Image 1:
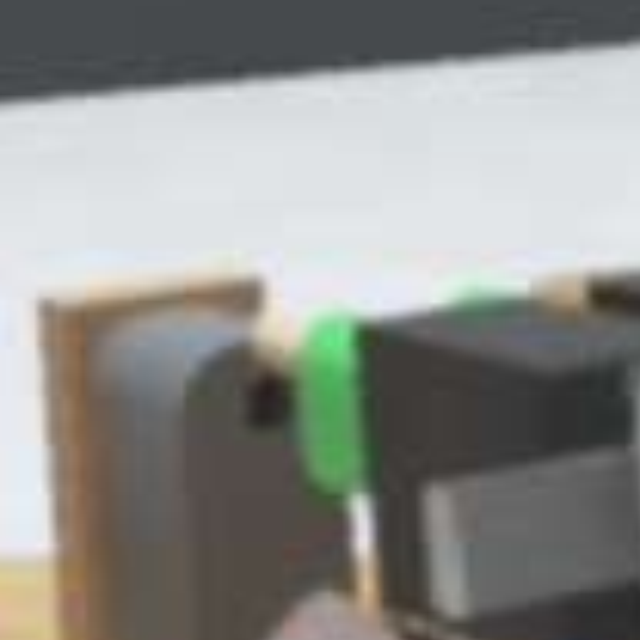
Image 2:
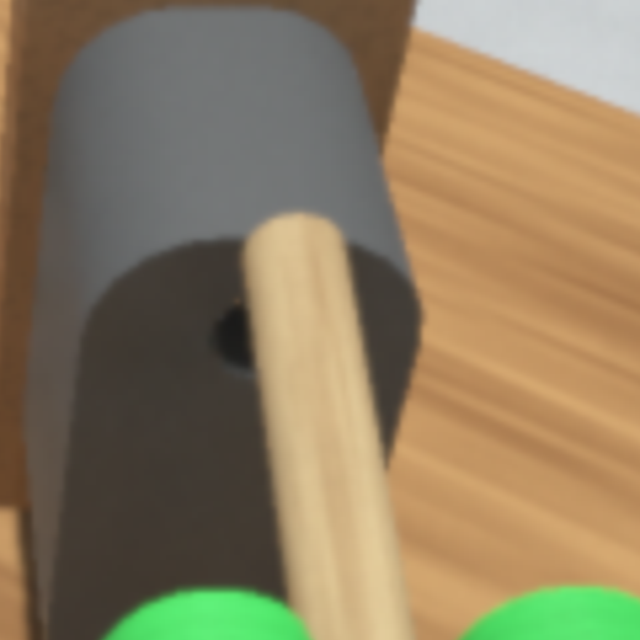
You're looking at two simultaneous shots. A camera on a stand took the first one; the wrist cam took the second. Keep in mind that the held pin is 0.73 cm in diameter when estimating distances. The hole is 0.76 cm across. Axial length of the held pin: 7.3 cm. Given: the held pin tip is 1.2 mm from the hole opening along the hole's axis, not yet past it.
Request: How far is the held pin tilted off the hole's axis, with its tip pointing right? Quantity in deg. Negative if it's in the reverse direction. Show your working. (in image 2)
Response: Tip at [292, 246]
30 mm back along its center line: [340, 550]
If it were straight, that would be at [358, 543]
The difference has a component of 19.7 px left
At about 15.91 px/mm, that's 19.7 / 15.91 = 1.2 mm
Its tail end leans asin(1.2 / 30) = 2° that way, so its tip points right
Answer: +2
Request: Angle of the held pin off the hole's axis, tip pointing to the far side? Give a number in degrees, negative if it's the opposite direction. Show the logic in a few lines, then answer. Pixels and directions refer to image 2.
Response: If it were straight, the held pin would be seen about 41° from end-on
It's seen about 41° from end-on
Its tail end leans 41 - 41 = 0°
Answer: 0
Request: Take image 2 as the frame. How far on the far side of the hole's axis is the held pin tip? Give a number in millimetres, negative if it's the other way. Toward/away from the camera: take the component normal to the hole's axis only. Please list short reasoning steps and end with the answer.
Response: Image 2: tip at [292, 246], hole at [264, 337]
Image 1: tip at [272, 337], hole at [270, 405]
Let g be the gap along the axis, d the offset away from image 2's camera, and s the offset to the right in image 2
s ≈ 3.4 mm
In image 2 it looks -6.0 mm out along the axis: 0.68 g + 0.74 d - 0.01 s = -6.0
In image 1 it looks -9.1 mm across the axis (down is positive): 0.74 d - 0.68 s = -9.1
Solving: g = 1.2 mm, d = -9.2 mm
Answer: -9.2
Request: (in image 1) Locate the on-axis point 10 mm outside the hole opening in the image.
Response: [302, 416]
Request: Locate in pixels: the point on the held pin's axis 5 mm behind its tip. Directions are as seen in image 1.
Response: [287, 342]
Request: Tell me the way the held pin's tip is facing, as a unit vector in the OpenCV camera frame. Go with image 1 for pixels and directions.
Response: [-0.38, -0.04, 0.93]
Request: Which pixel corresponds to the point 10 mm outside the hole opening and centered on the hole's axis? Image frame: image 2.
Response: [282, 427]
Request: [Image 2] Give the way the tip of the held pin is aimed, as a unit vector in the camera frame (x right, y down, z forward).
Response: [0.02, -0.75, 0.66]
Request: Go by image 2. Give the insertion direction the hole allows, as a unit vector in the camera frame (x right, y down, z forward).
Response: [-0.01, -0.74, 0.68]
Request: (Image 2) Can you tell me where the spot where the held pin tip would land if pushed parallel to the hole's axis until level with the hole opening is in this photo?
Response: [289, 235]
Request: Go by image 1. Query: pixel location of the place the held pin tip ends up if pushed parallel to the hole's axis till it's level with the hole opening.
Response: [268, 335]
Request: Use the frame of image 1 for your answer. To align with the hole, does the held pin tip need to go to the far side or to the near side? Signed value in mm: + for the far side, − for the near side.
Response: +3.6
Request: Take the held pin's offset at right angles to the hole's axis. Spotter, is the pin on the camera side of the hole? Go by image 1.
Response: Yes
